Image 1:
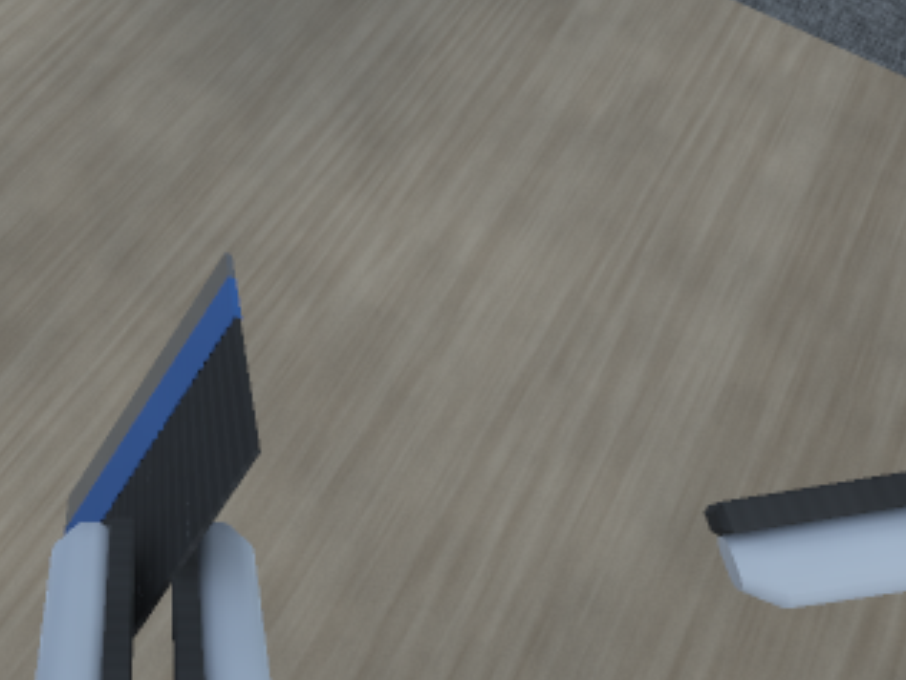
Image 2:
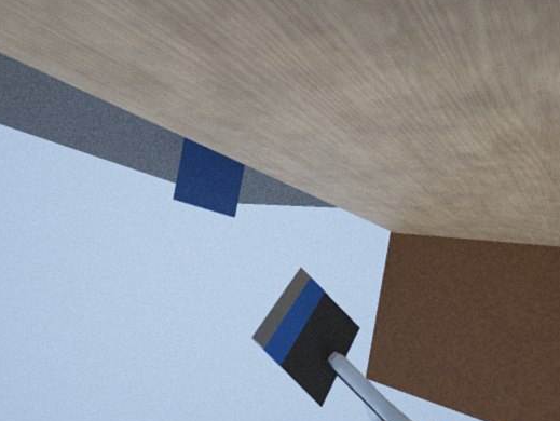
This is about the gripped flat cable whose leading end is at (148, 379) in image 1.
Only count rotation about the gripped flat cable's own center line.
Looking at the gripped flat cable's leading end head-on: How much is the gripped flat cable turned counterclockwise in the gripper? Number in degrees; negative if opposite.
30
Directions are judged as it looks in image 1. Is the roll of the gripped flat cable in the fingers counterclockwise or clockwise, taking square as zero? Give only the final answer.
clockwise
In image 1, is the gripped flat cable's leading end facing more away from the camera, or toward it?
away
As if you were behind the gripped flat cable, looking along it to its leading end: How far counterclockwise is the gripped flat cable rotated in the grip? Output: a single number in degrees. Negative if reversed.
-30
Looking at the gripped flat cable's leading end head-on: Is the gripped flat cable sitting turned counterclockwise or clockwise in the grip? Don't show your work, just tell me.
counterclockwise
